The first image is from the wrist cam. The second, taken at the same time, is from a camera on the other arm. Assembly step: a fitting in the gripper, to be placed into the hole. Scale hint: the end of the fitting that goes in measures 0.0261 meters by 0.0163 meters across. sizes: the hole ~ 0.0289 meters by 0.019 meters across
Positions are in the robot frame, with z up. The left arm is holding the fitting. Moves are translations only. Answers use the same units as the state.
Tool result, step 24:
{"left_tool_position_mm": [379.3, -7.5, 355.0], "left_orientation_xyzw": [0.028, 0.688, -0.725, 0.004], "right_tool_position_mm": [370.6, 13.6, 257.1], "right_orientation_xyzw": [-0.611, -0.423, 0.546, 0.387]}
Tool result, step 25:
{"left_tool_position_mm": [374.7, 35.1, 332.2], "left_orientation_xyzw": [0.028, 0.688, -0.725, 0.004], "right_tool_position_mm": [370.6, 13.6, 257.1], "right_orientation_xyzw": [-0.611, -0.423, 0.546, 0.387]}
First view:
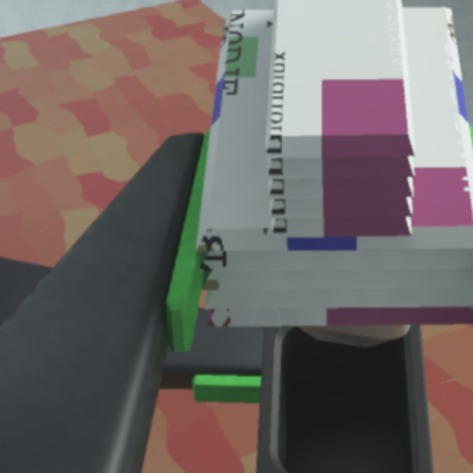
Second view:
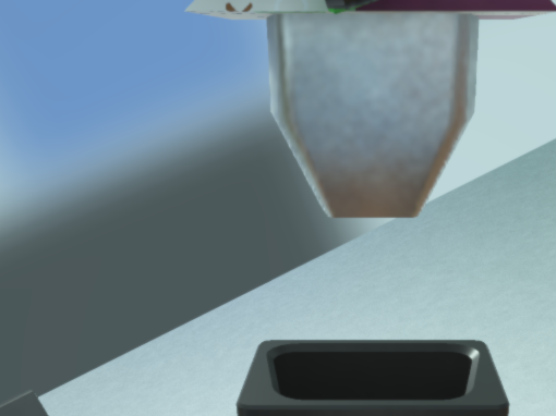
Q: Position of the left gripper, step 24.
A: [379.3, -7.5, 355.0]
